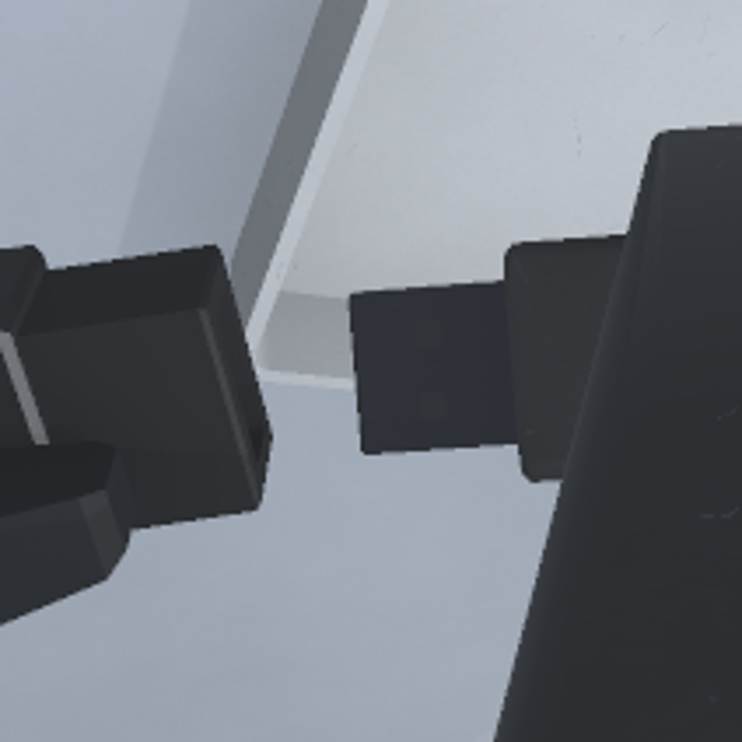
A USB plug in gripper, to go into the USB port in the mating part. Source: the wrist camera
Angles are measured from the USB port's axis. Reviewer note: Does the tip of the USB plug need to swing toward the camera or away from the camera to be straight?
The tip needs to swing 4° toward the camera.
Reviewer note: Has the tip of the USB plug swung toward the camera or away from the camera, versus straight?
The tip has swung 4° away from the camera.
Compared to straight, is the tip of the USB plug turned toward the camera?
No
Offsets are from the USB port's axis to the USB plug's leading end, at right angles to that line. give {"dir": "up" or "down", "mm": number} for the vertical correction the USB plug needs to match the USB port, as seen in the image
{"dir": "up", "mm": 1}
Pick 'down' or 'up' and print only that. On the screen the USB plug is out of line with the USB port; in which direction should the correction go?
up
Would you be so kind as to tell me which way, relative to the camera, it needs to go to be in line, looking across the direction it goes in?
Toward the camera
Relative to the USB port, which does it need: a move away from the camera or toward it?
toward
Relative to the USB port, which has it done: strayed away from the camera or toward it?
away
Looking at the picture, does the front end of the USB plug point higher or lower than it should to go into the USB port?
higher
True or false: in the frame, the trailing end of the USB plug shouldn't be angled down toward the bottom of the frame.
True
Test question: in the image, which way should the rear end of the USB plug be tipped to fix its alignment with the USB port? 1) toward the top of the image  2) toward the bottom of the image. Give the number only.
1
